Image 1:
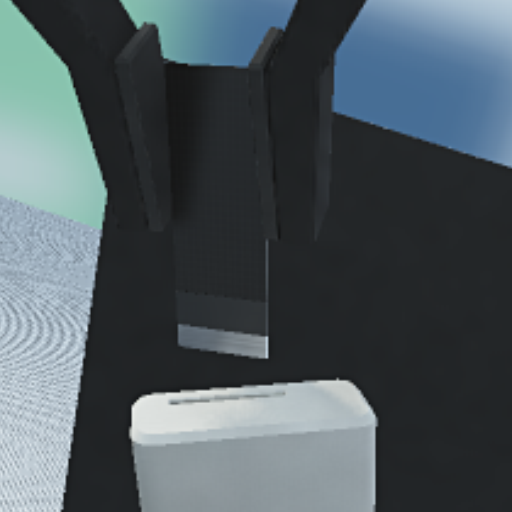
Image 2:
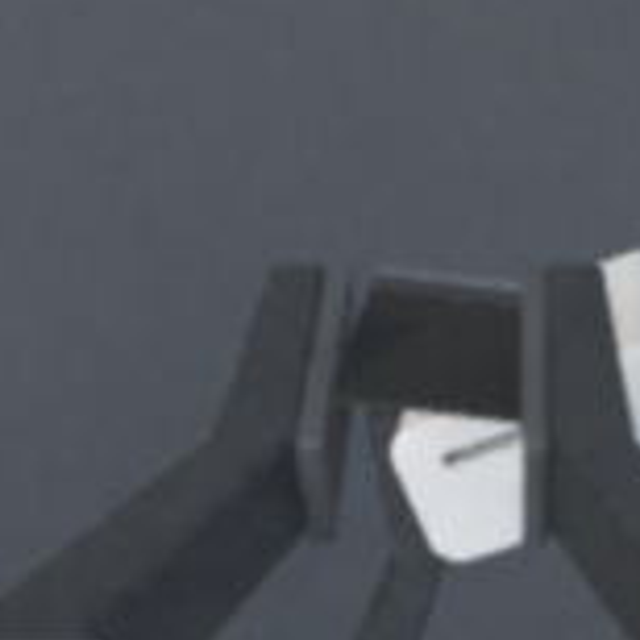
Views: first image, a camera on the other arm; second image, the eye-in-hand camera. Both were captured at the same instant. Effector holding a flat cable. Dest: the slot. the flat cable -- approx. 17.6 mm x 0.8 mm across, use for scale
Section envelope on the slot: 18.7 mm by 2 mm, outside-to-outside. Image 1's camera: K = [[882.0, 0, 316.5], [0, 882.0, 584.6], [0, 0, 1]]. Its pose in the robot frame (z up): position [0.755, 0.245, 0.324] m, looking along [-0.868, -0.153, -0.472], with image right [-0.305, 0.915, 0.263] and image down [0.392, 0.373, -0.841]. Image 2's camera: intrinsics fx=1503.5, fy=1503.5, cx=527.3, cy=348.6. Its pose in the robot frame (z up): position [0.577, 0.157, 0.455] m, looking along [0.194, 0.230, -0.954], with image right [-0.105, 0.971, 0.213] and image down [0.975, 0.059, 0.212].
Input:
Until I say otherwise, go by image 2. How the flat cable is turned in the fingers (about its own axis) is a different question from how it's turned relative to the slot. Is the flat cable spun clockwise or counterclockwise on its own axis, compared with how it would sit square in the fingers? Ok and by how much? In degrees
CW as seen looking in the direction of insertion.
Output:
7° clockwise
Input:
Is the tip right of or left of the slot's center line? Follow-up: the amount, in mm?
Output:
12.0 mm left
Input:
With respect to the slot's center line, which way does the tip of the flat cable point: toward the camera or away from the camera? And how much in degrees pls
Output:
1° away
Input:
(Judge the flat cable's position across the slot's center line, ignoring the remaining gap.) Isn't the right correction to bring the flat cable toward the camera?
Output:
No
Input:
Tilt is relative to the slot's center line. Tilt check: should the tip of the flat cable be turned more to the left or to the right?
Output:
right
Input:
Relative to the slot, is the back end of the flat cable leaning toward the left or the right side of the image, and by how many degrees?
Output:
Toward the right side, 3 degrees
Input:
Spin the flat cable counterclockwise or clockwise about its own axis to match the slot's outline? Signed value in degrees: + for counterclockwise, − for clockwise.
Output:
29
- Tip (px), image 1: (223, 351)
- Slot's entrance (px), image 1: (227, 397)
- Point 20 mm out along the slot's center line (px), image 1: (217, 269)
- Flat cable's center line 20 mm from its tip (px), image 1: (220, 235)
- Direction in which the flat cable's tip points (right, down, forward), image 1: [-0.03, 0.84, 0.54]
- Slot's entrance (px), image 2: (511, 438)
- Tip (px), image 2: (451, 277)
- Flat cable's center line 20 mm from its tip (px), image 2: (441, 328)
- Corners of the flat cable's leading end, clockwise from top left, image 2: (378, 264), (524, 283), (523, 289), (377, 271)
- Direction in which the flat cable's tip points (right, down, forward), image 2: [0.00, -0.32, 0.95]
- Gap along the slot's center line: 0.6 mm
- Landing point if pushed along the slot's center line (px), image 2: (451, 275)
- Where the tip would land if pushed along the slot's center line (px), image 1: (223, 355)
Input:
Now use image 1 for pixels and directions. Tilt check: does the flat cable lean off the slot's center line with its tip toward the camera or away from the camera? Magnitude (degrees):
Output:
0°
